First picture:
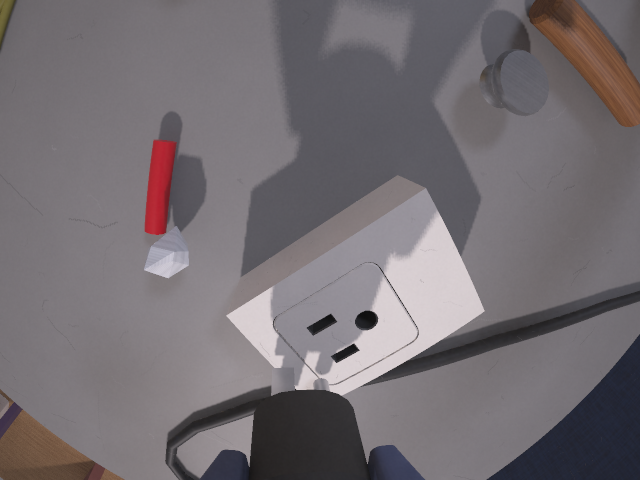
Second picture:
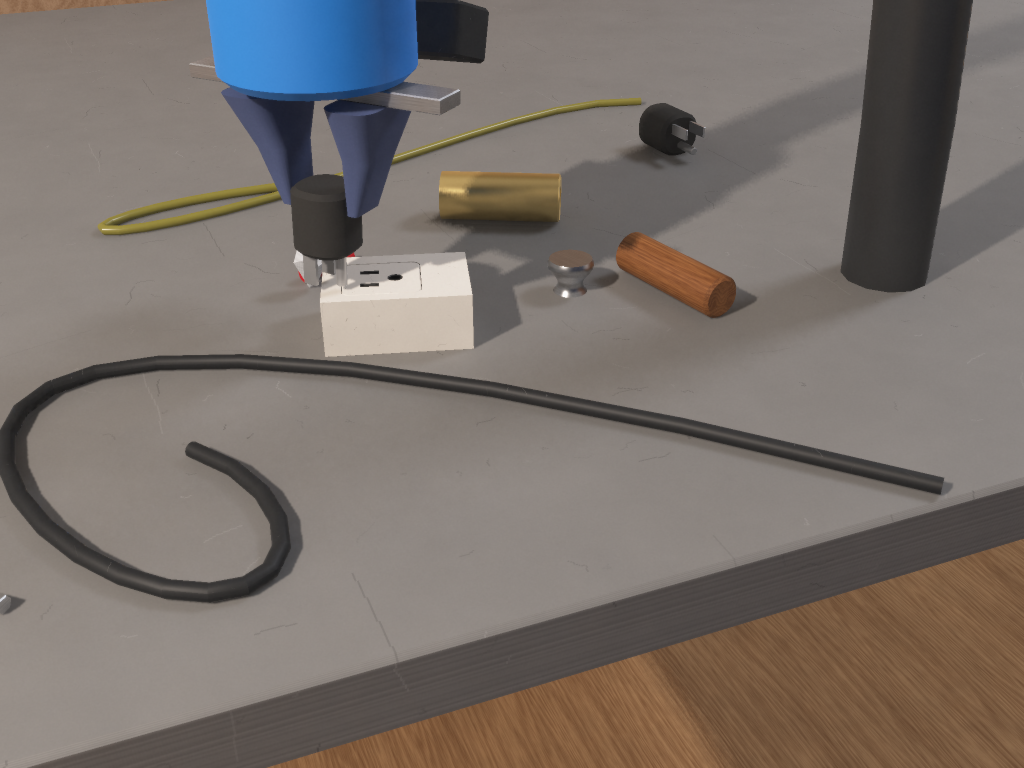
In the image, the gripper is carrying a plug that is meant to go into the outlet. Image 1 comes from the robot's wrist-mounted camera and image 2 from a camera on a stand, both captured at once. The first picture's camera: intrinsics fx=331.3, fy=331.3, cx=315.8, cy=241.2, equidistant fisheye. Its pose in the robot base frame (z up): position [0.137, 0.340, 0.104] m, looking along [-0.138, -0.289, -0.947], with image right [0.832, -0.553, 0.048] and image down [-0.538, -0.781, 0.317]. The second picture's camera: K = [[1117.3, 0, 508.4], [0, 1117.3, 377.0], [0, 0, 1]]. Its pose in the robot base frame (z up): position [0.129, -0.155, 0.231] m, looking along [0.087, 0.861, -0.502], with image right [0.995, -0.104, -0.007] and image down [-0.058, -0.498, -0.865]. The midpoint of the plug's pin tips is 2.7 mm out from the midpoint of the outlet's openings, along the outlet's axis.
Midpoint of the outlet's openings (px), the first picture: (349, 331)
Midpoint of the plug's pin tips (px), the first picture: (301, 383)
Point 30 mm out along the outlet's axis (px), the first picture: (367, 407)
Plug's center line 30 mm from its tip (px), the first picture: (307, 463)
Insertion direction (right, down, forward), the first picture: [-0.05, -0.32, 0.95]
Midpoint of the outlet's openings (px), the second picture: (381, 278)
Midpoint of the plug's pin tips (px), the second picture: (330, 281)
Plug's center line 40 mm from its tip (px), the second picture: (325, 192)
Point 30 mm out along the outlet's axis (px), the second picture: (376, 213)
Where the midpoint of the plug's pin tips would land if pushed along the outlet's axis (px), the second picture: (331, 287)
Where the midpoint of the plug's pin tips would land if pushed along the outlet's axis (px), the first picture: (301, 378)

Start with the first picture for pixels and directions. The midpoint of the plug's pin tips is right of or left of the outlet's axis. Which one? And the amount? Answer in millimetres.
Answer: Left, 15.7 mm

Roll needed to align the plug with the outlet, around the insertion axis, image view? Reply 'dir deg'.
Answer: ccw 33

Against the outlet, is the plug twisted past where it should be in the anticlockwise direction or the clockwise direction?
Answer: clockwise

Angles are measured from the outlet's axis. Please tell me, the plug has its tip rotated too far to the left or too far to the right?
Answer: Too far to the left.

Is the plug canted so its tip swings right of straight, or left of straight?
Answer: Left

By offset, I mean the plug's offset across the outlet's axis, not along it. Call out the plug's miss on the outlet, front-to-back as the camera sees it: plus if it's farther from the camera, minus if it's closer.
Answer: +16.1 mm
